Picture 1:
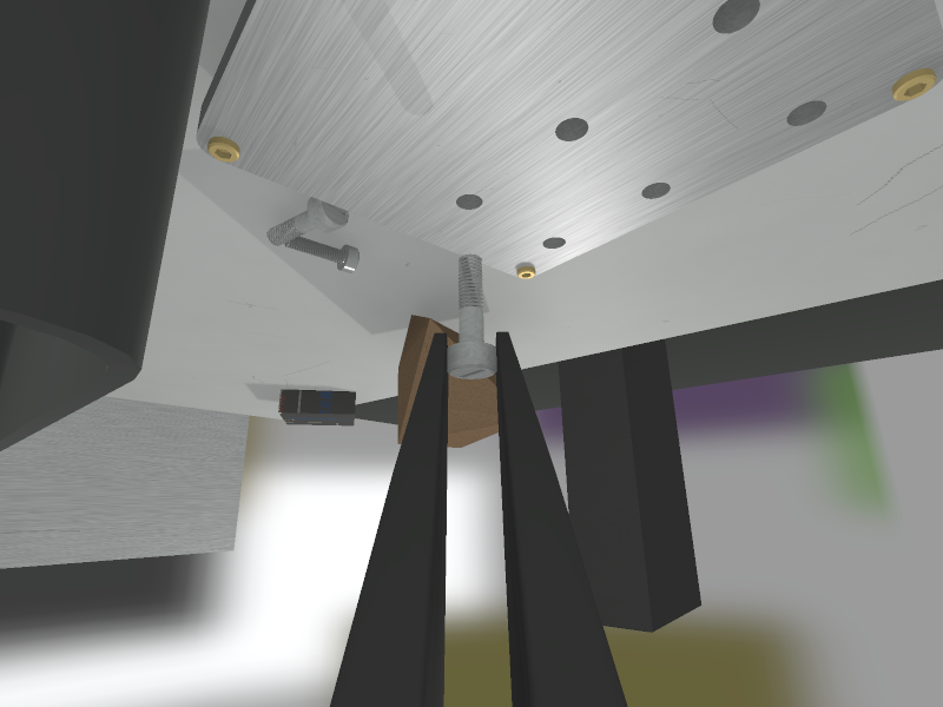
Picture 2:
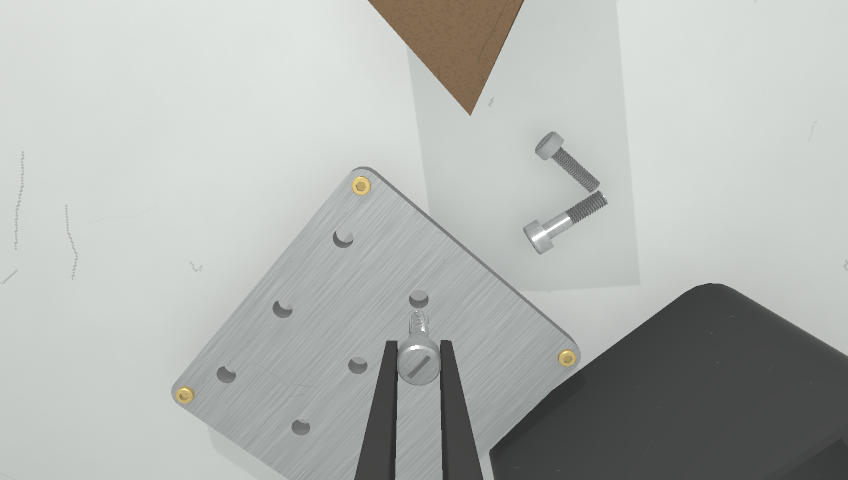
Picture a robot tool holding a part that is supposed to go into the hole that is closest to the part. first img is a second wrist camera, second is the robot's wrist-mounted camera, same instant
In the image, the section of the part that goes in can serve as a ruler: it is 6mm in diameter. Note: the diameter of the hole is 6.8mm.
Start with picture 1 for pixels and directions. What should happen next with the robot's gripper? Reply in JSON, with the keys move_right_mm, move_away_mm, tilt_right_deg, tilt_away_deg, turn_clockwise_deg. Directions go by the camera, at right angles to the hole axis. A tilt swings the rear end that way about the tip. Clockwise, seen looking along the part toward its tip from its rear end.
{"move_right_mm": 0.0, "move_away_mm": 0.0, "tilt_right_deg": 0, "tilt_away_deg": 0, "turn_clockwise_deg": 0}
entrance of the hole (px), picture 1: x=469, y=202
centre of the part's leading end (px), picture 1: x=470, y=259
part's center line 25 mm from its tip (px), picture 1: x=471, y=356
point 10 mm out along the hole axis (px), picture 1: x=469, y=236
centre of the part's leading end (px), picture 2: x=418, y=319
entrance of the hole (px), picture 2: x=418, y=299
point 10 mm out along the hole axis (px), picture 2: x=418, y=311
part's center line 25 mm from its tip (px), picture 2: x=418, y=359
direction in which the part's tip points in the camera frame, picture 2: [-0.01, -0.26, 0.96]
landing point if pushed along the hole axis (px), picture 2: x=418, y=299
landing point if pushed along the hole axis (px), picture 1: x=469, y=202
